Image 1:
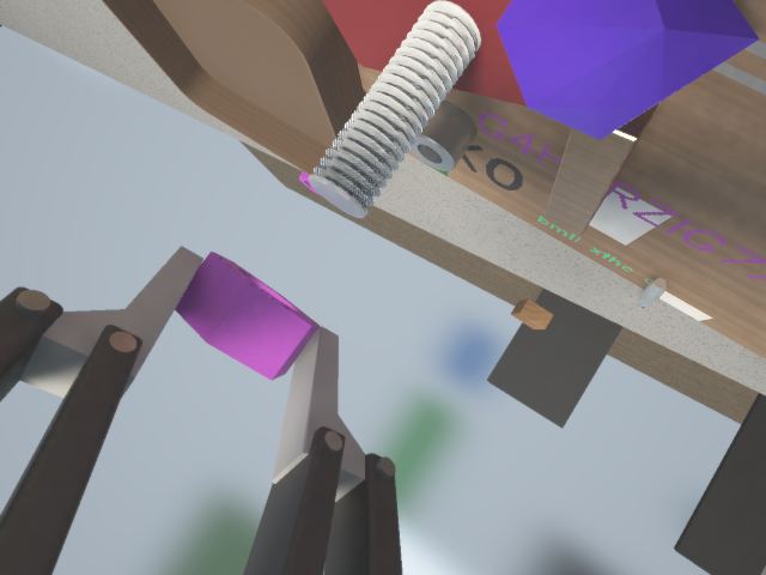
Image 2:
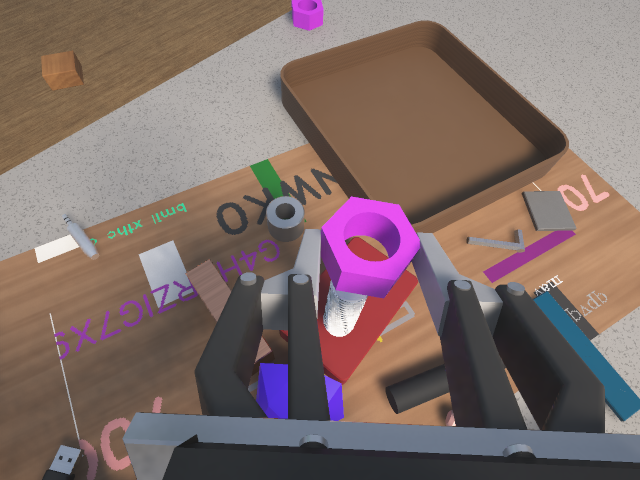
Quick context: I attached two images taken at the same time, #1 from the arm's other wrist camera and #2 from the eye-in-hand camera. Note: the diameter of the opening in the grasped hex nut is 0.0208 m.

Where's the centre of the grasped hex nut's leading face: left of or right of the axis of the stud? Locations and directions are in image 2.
right
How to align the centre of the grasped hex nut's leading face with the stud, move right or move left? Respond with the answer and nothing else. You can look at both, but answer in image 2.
left
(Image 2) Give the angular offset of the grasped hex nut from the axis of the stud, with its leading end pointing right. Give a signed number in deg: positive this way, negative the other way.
-2
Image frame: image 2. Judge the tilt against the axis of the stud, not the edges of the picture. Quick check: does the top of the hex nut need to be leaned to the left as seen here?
Yes.
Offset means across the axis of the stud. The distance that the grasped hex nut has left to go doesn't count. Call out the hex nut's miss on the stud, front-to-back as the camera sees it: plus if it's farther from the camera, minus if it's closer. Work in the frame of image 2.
-1.8 mm
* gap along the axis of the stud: 31.7 mm
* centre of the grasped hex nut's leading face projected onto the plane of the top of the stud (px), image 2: (353, 286)
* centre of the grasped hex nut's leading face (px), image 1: (269, 290)
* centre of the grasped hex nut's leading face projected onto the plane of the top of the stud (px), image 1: (335, 196)
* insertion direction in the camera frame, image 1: [0.55, -0.83, 0.10]
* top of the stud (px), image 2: (351, 282)
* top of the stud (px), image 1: (335, 199)
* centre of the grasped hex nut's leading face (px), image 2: (363, 257)
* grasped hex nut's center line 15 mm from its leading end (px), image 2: (371, 238)
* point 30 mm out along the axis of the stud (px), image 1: (275, 286)
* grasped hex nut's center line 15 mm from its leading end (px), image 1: (236, 335)
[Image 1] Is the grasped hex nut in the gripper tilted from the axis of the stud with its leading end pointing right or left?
right
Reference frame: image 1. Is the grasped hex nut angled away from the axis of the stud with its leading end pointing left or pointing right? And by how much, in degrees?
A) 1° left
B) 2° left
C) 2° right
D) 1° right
C
